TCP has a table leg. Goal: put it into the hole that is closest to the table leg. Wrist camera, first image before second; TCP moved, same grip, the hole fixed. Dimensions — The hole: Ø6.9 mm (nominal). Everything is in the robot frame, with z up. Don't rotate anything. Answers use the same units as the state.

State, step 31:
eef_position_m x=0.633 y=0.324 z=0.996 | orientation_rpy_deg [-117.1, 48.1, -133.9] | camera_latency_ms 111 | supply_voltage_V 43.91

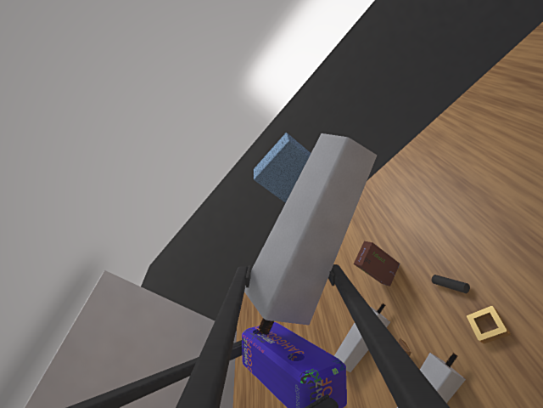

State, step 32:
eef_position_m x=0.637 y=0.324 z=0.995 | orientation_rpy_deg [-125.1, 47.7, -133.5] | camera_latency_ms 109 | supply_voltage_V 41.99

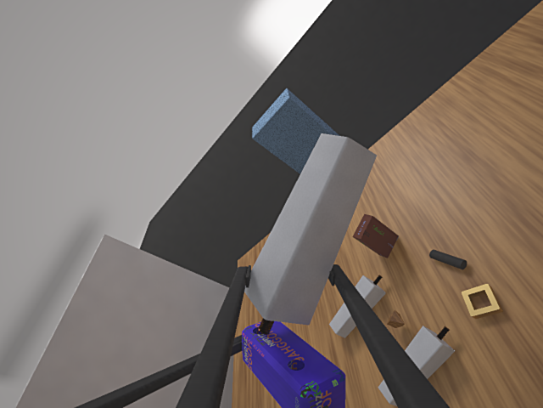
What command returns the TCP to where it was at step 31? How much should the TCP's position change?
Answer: x=-0.004 y=0.000 z=0.001
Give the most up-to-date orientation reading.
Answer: [-125.1, 47.7, -133.5]
